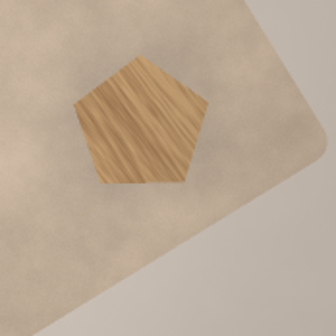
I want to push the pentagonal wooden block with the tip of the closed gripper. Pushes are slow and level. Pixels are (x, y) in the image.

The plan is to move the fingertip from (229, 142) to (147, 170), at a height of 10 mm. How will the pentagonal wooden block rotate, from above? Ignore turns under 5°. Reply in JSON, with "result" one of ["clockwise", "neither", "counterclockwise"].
{"result": "clockwise"}

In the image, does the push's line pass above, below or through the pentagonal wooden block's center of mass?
Below it

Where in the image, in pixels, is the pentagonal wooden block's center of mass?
(140, 126)

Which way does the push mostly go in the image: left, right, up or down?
left
